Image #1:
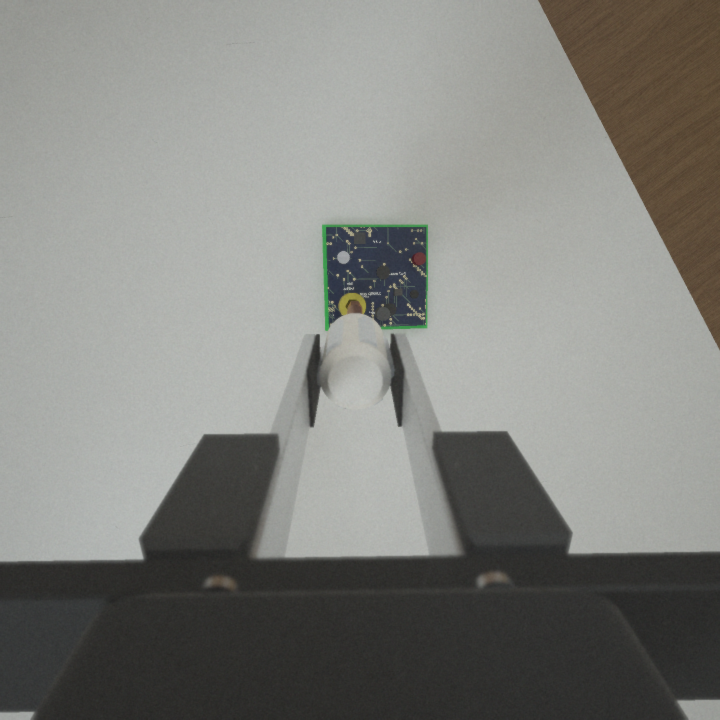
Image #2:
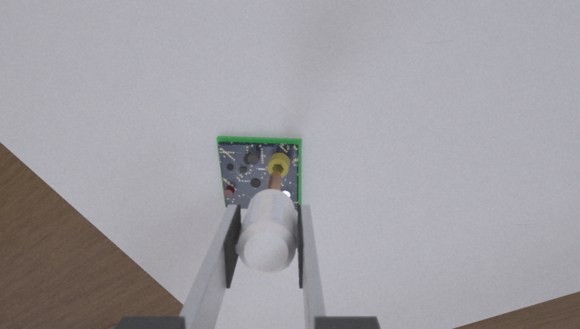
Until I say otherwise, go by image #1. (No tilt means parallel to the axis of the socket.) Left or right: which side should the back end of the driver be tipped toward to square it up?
Right

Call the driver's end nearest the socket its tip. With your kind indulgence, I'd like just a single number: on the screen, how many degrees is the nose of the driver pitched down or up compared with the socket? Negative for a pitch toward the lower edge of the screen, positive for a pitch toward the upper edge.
+12.7°

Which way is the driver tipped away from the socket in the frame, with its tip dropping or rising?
rising
